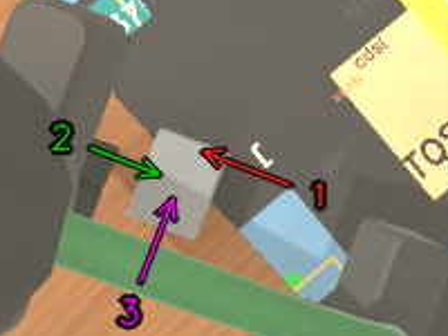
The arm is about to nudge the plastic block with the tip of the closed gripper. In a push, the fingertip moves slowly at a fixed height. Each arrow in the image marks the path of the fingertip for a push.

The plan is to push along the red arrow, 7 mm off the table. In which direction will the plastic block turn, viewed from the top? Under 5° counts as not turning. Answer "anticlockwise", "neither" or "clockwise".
anticlockwise
